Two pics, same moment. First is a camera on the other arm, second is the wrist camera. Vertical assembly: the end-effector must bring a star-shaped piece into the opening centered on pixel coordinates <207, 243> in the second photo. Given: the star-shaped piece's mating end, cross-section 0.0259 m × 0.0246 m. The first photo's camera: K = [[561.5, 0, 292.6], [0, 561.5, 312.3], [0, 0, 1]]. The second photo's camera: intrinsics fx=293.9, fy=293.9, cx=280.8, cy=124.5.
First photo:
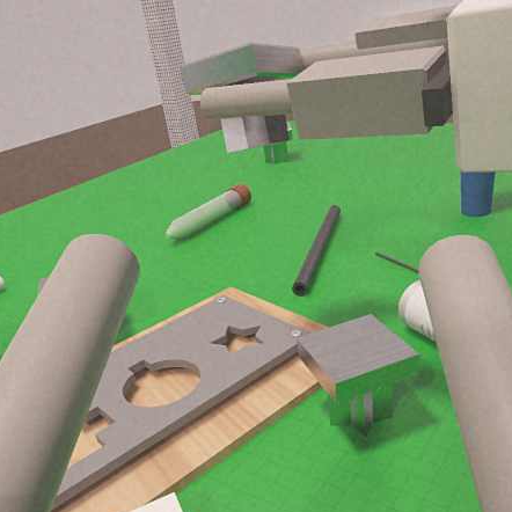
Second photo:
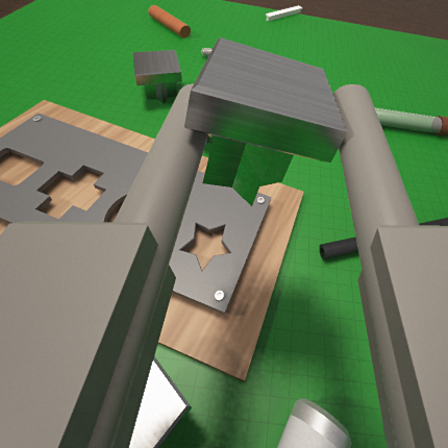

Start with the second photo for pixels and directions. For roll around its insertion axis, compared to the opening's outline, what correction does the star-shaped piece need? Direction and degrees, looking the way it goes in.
Clockwise 16.5°
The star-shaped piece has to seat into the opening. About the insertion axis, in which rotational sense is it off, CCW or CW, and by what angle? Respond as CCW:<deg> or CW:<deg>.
CCW:16.5
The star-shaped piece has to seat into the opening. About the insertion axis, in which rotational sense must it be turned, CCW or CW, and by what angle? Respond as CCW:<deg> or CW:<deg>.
CW:16.5
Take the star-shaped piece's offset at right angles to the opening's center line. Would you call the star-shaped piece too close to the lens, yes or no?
Yes
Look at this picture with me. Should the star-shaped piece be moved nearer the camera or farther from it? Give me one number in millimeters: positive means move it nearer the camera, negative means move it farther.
-18.1 mm
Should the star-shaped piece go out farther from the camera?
Yes
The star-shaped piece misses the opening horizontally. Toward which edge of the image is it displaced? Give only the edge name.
right
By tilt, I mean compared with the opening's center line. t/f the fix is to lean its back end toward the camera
true
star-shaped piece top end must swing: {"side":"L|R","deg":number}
{"side":"L","deg":11.1}
